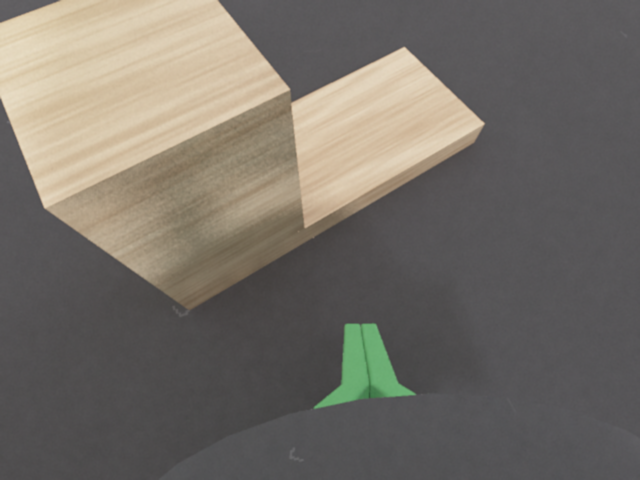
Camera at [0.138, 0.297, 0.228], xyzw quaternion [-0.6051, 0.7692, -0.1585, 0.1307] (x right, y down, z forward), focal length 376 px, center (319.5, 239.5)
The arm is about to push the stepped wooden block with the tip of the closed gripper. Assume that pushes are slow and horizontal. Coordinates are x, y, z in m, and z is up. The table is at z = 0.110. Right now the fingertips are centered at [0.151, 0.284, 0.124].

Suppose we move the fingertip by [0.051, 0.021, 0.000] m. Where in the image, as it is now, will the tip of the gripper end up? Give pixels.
[251, 194]

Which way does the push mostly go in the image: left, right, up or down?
up

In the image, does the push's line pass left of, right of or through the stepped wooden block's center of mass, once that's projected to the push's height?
Through it

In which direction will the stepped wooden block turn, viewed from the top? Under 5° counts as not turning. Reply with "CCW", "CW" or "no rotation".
no rotation

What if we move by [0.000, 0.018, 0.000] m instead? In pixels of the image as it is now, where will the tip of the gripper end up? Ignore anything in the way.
[294, 355]

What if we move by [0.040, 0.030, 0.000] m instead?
[228, 231]
